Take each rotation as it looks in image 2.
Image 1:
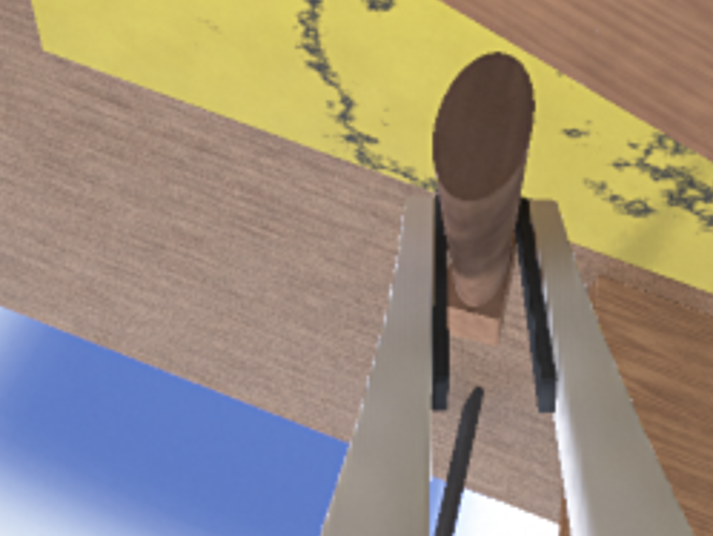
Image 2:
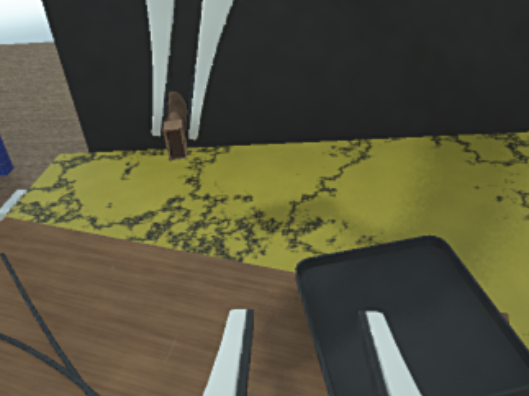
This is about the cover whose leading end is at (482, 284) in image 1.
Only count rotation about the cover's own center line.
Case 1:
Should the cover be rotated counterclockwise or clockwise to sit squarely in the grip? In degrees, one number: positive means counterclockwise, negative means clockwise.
-15
